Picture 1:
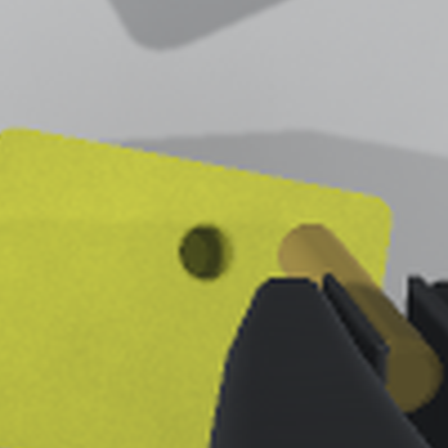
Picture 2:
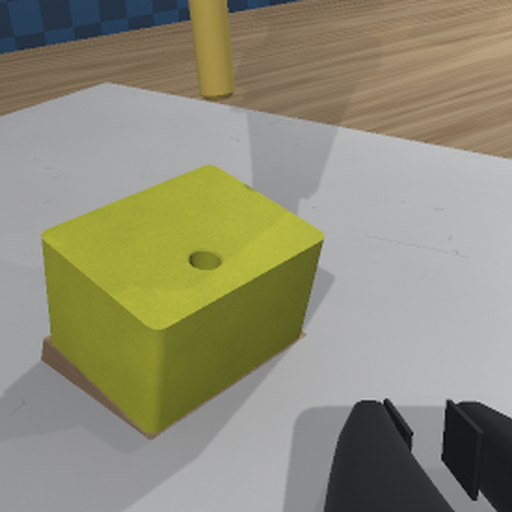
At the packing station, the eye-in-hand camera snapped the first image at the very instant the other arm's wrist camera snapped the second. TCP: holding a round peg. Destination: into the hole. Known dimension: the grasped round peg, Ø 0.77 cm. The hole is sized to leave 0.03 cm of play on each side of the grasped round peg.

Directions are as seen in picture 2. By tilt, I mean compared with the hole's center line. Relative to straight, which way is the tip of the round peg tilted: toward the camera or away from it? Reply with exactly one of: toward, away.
toward

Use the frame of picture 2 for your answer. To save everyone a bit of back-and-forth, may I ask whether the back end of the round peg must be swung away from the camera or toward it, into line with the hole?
Toward

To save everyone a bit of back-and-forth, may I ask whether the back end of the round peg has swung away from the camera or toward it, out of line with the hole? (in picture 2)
Away

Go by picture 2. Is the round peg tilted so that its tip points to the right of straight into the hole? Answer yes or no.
yes

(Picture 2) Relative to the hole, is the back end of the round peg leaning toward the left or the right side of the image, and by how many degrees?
Toward the left side, 13 degrees

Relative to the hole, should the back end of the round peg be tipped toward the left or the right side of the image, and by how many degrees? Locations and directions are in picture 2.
Toward the right side, 13 degrees
